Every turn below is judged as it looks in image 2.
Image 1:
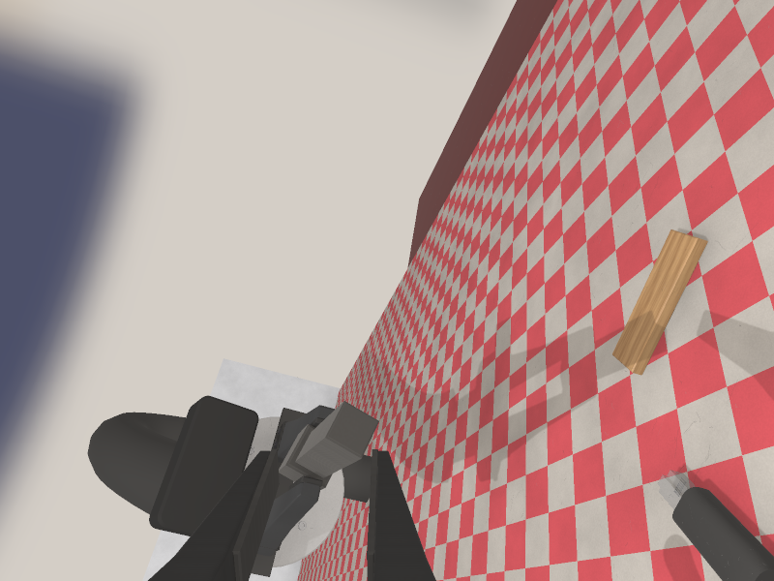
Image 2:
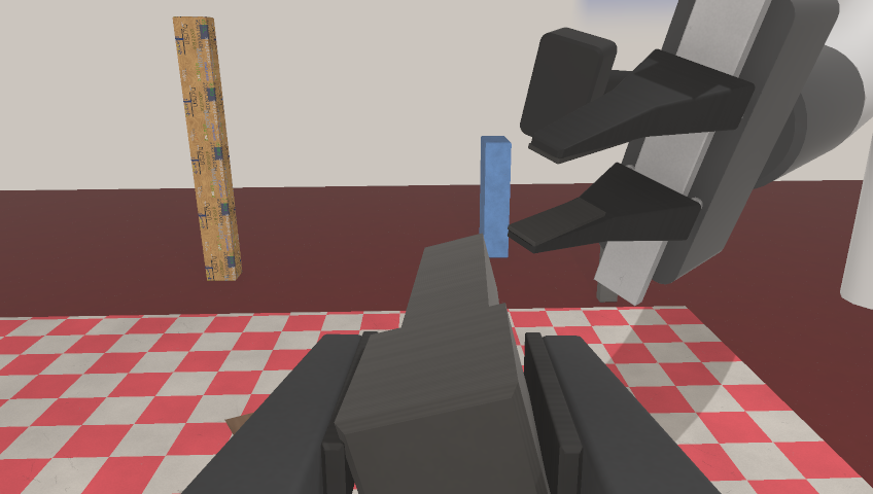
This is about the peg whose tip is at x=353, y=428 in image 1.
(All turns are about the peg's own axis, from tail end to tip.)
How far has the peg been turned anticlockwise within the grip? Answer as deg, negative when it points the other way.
15

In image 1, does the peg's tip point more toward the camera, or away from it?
Toward

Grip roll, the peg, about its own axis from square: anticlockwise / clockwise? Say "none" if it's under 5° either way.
Anticlockwise
